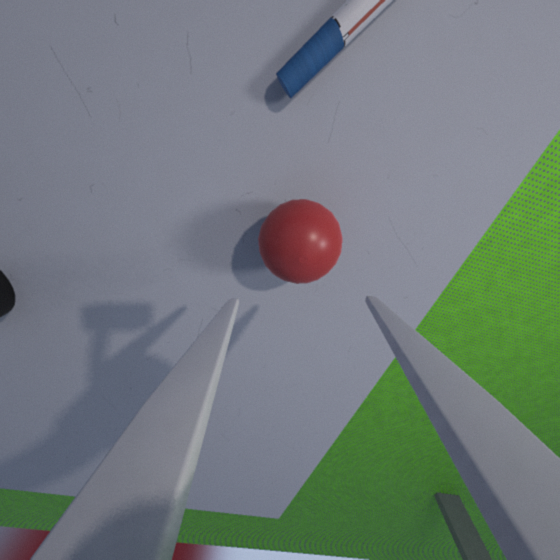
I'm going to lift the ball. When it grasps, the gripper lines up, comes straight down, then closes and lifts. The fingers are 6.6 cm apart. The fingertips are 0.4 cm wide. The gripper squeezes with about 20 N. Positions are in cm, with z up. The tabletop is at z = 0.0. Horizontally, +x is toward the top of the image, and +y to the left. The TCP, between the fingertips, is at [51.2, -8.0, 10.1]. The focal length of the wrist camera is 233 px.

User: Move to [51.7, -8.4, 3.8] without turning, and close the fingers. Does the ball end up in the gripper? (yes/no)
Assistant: yes

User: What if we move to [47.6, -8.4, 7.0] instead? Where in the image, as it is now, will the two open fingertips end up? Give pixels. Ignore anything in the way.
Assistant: [255, 318] and [348, 317]

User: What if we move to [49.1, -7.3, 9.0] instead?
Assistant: [233, 319] and [342, 318]

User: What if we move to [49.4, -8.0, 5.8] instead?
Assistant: [249, 288] and [341, 286]

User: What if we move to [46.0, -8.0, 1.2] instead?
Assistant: [257, 293] and [326, 292]

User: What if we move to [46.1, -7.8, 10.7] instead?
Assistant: [240, 377] and [350, 376]

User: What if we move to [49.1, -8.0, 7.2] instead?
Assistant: [248, 302] and [346, 300]

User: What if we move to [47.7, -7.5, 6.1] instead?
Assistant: [244, 310] and [333, 308]

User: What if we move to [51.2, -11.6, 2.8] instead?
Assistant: [298, 250] and [381, 248]
